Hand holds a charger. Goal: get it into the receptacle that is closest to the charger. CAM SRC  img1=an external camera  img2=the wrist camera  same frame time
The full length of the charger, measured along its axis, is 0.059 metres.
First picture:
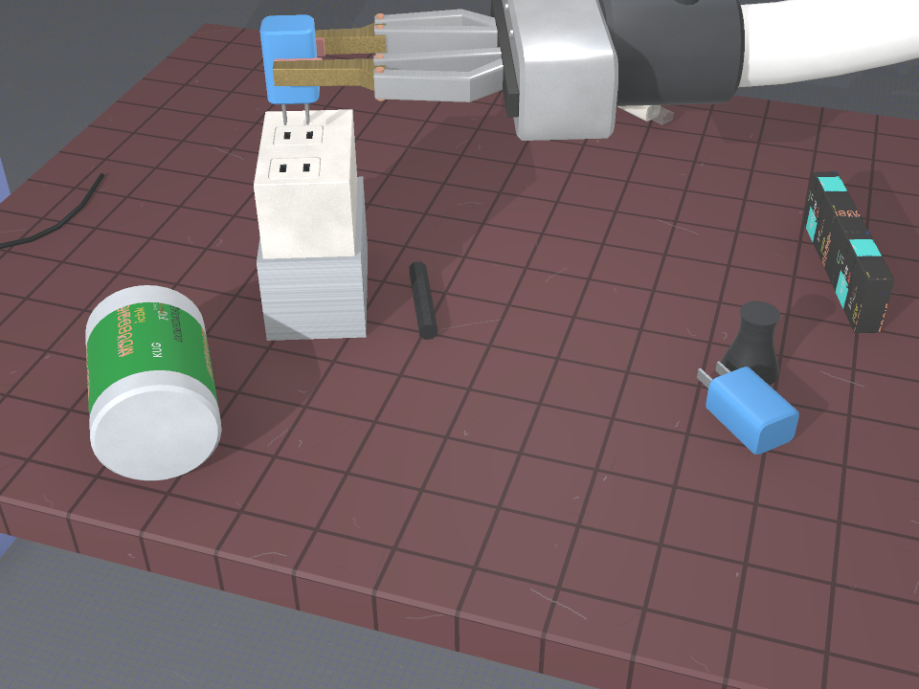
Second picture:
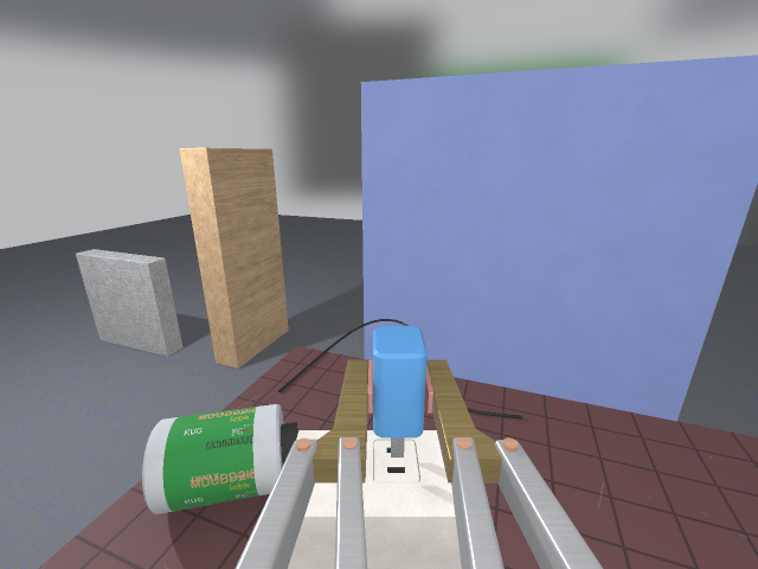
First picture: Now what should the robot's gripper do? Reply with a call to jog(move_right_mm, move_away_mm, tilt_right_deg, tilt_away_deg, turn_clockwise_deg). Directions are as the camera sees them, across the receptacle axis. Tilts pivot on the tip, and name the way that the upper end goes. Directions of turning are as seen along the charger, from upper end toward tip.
jog(0.1, -0.3, 0, 0, 0)
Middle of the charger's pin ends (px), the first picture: (296, 122)
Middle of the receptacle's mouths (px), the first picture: (298, 135)
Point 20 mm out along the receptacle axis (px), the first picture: (295, 103)
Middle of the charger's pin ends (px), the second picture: (396, 446)
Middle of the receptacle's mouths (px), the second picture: (395, 459)
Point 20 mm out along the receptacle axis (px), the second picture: (396, 427)
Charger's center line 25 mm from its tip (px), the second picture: (397, 404)
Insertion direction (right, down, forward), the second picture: [0.00, 0.94, 0.34]
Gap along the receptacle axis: 7.9 mm
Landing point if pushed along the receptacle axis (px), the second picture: (396, 459)
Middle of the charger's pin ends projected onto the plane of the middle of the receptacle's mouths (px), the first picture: (298, 135)

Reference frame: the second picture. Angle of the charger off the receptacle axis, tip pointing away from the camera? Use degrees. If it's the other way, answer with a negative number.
0
